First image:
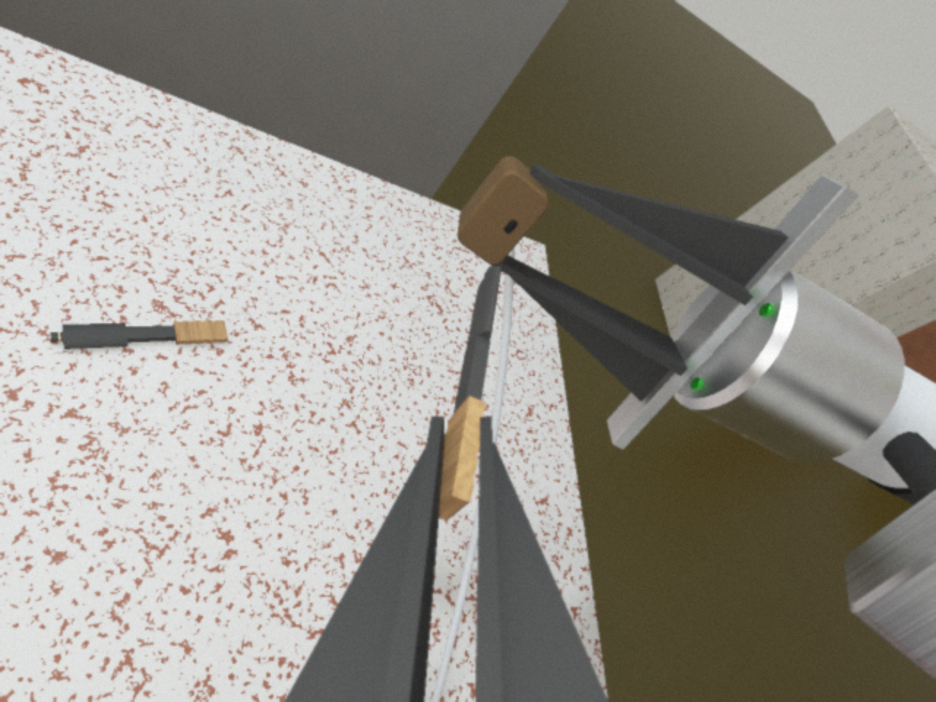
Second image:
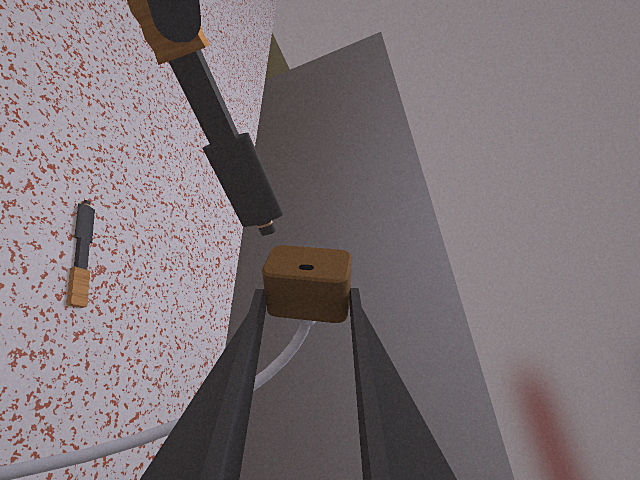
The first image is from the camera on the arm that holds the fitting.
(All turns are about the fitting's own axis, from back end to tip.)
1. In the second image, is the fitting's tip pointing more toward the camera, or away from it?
away
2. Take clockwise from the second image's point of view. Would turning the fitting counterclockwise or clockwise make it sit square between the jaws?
counterclockwise
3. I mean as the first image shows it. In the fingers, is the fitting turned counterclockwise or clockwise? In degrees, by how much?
28° clockwise
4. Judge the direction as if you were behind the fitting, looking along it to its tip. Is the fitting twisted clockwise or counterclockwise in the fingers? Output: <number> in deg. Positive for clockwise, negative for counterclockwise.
28
